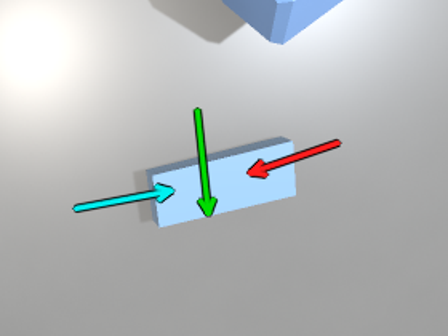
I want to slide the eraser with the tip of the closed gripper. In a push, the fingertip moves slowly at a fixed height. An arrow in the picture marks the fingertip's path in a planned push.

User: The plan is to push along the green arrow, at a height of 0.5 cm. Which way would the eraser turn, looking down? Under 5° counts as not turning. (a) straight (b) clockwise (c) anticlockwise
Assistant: c
